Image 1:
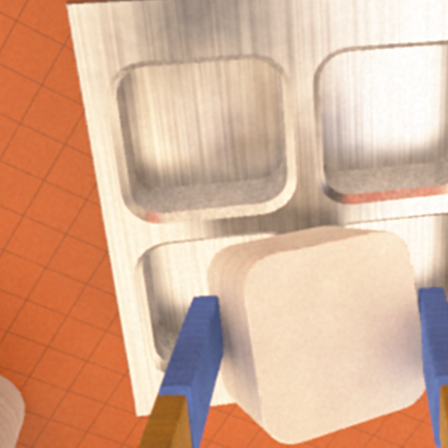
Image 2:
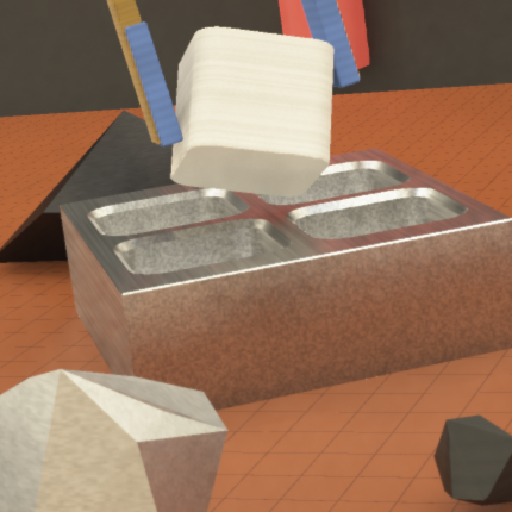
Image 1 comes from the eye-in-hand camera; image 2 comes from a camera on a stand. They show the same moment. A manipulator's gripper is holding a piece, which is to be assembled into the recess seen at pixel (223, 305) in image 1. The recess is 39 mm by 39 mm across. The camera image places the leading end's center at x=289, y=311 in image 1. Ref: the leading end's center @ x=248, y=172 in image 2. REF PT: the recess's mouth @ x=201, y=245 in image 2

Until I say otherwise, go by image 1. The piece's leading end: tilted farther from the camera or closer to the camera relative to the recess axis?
Farther
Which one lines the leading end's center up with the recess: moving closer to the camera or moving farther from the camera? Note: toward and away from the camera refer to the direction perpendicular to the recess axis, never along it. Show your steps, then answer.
Image 1: leading end at x=289, y=311, recess at x=223, y=305
Image 2: leading end at x=248, y=172, recess at x=201, y=245
Let g be the gap along the axis, d the offset away from image 1's camera, and s the offset to the right in image 1
s ≈ 16.7 mm
In image 1 it looks 2.2 mm out along the axis: 0.59 g + 0.81 d - 0.06 s = 2.2
In image 2 it looks 17.4 mm out along the axis: 0.97 g - 0.23 d + 0.04 s = 17.4
Solving: g = 15.5 mm, d = -7.3 mm
So: Farther
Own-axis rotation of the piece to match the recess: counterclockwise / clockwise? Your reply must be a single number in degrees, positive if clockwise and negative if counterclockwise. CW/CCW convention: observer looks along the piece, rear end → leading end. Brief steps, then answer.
Across its leading end, its midline runs from x=277, y=235 to x=301, y=387
Matched to the recess, that would run from x=277, y=235 to x=301, y=387
So it's rolled about 0°
So: 0
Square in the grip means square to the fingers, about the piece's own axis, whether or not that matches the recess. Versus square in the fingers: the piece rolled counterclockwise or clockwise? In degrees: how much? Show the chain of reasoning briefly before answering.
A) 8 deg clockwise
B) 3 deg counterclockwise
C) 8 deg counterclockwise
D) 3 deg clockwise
Across its leading end, its midline runs from x=277, y=235 to x=301, y=387
Square in the fingers, that would run from x=287, y=233 to x=291, y=390
So it's rolled about 8° counterclockwise
So: C
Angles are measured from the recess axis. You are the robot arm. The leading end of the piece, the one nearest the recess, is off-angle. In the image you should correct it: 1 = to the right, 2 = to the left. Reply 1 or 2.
1
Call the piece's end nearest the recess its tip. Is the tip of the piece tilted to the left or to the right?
The tip is tilted to the left.
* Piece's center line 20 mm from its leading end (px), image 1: x=318, y=323
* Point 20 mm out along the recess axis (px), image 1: x=223, y=356
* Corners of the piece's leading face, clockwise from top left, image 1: x=202, y=250, x=346, y=221, x=369, y=367, x=226, y=410
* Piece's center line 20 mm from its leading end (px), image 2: x=252, y=101
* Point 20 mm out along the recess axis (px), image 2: x=190, y=171
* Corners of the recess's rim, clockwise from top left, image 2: x=116, y=243, x=255, y=217, x=290, y=246, x=141, y=275
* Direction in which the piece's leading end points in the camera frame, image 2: [-0.04, 0.94, -0.33]
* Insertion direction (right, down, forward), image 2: [0.13, 0.98, 0.17]
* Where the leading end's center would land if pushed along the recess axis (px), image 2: x=256, y=228
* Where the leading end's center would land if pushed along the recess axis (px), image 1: x=284, y=275
